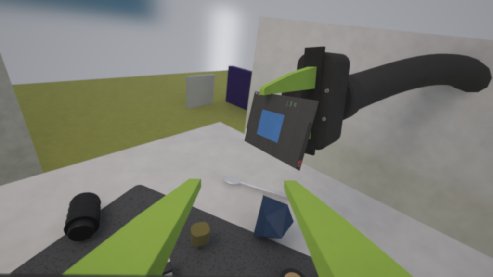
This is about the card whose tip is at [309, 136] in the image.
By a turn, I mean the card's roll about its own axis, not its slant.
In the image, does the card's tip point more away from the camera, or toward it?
Toward
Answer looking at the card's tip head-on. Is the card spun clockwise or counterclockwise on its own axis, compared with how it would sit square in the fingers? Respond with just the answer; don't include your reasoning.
Clockwise
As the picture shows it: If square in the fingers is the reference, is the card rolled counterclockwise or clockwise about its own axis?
Clockwise
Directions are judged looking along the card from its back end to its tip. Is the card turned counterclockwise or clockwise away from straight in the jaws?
Counterclockwise
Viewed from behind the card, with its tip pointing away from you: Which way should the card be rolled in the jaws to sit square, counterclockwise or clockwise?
Clockwise
